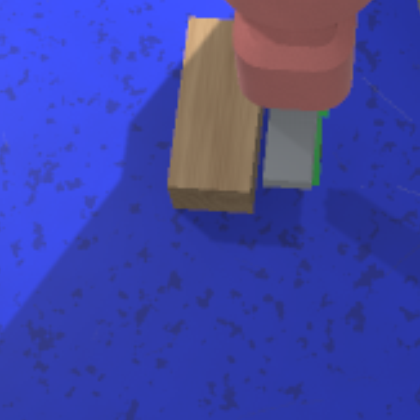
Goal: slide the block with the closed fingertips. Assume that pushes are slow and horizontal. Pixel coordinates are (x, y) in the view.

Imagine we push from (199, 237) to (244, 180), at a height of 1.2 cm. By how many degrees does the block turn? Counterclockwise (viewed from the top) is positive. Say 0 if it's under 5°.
11
